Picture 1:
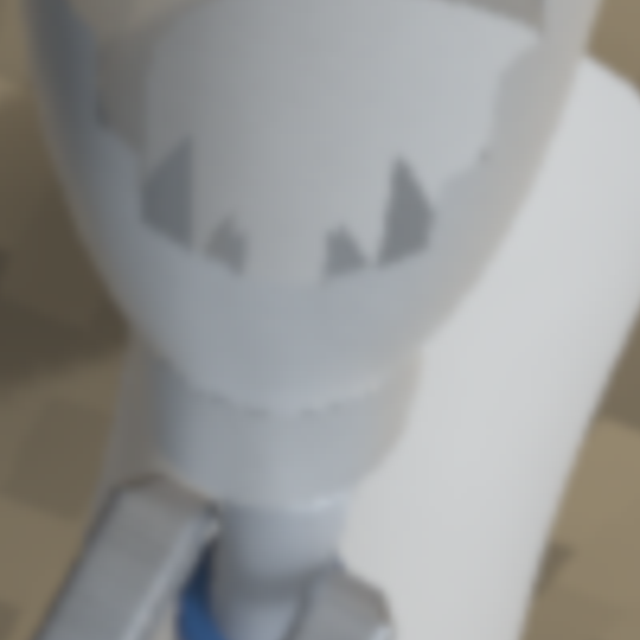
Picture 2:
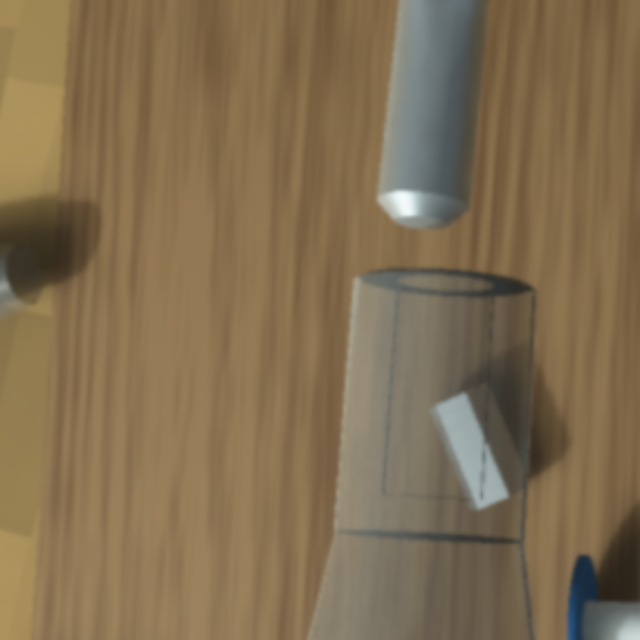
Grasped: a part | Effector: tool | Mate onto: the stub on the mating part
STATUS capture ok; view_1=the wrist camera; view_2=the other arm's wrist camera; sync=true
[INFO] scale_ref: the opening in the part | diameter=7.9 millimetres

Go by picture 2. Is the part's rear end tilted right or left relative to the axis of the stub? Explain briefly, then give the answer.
Leading end at (445, 283)
20 mm back along its center line: (429, 536)
If it were straight, that would be at (421, 536)
The difference has a component of 8.4 px right
At about 12.86 px/mm, that's 8.4 / 12.86 = 0.7 mm
Its rear end leans asin(0.7 / 20) = 2° that way, so its leading end points left
Answer: right
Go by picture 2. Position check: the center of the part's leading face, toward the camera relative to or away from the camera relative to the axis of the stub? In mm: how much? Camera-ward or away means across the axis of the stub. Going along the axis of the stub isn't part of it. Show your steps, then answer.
Leading end at (445, 283), stub at (421, 222)
Gap along the axis ≈ 4.5 mm
Pushed straight on, it lands at (451, 229)
Its miss has a component of 4.0 px away from the camera
Scale that way ≈ 2.79 px/mm
Offset = 4.0 / 2.79 = 1.4 mm
Answer: 1.4 mm away
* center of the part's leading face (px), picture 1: (275, 371)
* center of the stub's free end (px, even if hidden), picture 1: (297, 435)
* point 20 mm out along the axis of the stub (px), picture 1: (313, 352)
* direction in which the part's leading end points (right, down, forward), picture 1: [-0.07, 0.19, 0.98]
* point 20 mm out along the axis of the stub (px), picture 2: (395, 473)
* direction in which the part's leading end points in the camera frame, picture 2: [0.06, -0.98, 0.21]
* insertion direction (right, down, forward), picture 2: [0.09, -0.97, 0.24]
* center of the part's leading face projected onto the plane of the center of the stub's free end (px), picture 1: (272, 389)
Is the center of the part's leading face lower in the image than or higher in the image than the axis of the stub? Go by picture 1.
higher
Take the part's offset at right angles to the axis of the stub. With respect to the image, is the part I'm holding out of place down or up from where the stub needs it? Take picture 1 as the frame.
up
